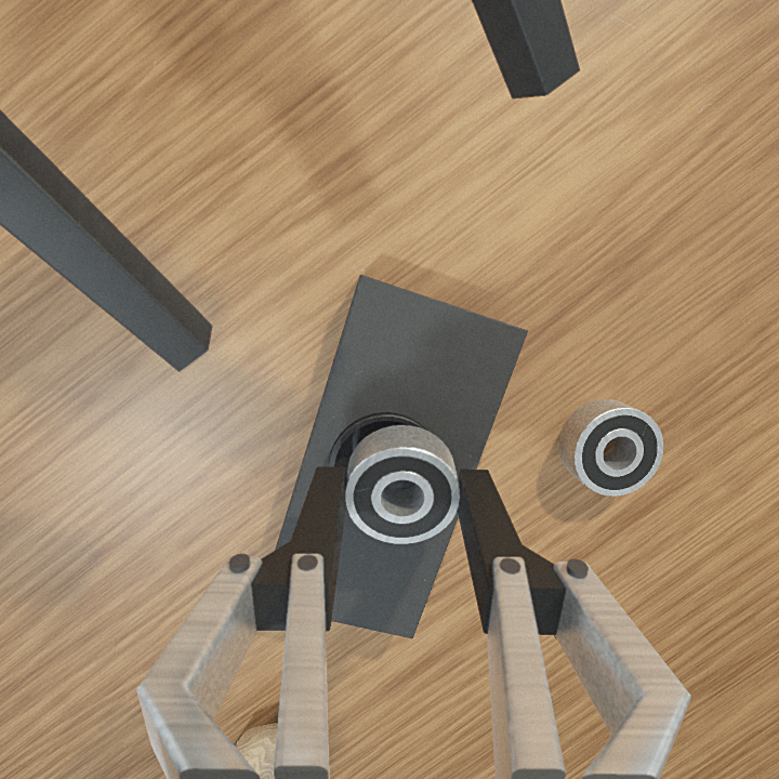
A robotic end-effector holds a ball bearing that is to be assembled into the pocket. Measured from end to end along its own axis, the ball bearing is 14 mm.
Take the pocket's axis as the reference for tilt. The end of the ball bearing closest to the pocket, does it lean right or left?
It leans right.
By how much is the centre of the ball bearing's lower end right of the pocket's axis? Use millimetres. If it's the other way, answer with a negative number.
4.9
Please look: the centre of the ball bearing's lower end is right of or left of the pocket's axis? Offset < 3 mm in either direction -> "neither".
Right
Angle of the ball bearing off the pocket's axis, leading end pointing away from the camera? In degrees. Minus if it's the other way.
-9
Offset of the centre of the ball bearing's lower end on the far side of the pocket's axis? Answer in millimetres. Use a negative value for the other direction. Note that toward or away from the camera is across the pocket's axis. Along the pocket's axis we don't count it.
-1.3
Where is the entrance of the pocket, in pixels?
[385, 470]
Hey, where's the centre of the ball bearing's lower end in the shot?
[401, 472]
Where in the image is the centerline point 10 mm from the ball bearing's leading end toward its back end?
[402, 490]
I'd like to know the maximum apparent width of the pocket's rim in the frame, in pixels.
103
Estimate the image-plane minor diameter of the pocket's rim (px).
95
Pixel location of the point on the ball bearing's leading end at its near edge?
[387, 427]
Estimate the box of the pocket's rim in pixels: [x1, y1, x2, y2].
[334, 421, 435, 517]
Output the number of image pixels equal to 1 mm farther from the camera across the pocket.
2.7
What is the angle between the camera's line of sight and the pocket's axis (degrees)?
23
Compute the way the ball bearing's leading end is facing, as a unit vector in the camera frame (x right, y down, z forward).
[0.00, -0.39, 0.92]
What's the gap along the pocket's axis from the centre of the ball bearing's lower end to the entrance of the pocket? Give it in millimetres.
8.7 mm
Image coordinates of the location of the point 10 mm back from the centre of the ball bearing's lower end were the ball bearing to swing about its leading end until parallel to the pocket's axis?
[405, 485]
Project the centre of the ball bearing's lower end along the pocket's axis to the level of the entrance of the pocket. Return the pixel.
[398, 462]
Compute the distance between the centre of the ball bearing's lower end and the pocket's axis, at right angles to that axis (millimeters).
5.1
